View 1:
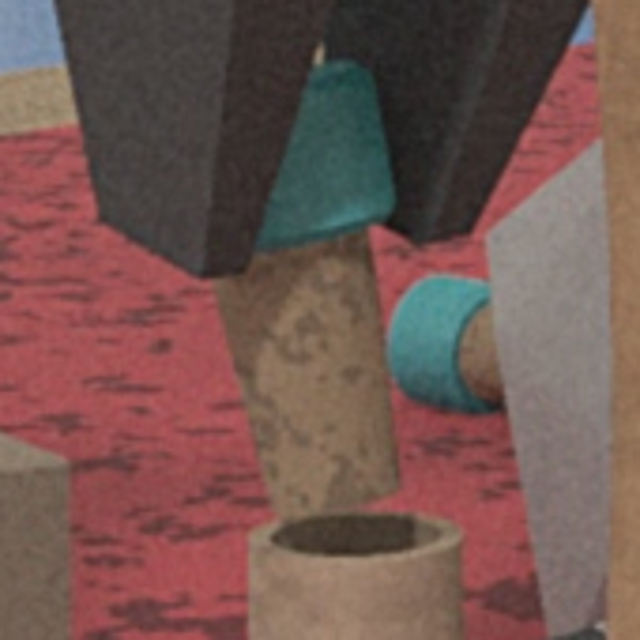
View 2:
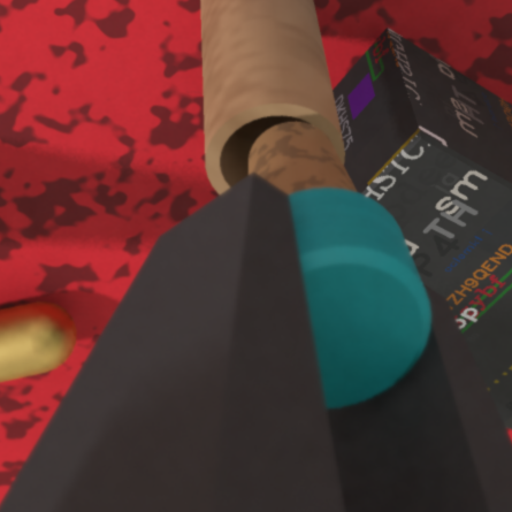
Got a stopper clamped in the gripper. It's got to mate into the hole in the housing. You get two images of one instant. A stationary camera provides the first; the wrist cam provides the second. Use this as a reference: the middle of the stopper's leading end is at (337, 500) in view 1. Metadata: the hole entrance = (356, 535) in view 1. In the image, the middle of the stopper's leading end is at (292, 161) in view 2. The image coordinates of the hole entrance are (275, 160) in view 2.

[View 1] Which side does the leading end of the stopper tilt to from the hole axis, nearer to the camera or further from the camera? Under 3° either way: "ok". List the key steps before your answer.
If it were straight, the stopper would be seen about 76° from end-on
It's seen about 80° from end-on
Its tail end leans 80 - 76 = 4° further from the camera, so its leading end points nearer to the camera
Answer: nearer

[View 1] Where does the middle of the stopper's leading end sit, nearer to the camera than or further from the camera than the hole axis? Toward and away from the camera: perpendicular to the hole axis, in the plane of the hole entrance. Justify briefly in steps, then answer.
View 1: leading end at (337, 500), hole at (356, 535)
View 2: leading end at (292, 161), hole at (275, 160)
Let g be the gap along the axis, d the offset away from view 1's camera, and s the offset to the right in view 1
s ≈ -1.4 mm
In view 1 it looks 2.7 mm out along the axis: 0.97 g + 0.24 d = 2.7
In view 2 it looks 1.8 mm across the axis (right is positive): 1.0 d + 0.06 s = 1.8
Solving: g = 2.3 mm, d = 1.9 mm
Answer: further

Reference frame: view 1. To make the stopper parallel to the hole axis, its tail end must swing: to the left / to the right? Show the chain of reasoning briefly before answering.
Leading end at (337, 500)
20 mm back along its center line: (288, 239)
If it were straight, that would be at (335, 237)
The difference has a component of 47.5 px to the left
At about 13.48 px/mm, that's 47.5 / 13.48 = 3.5 mm
Its tail end leans asin(3.5 / 20) = 10° that way, so its leading end points to the right
Answer: right
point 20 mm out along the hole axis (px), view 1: (354, 272)
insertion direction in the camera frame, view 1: [0.00, 0.99, 0.10]
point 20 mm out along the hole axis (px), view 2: (290, 285)
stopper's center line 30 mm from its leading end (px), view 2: (333, 322)
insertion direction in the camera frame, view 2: [-0.16, -0.56, 0.81]
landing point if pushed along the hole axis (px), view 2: (290, 148)
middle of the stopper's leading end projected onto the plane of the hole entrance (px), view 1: (337, 530)
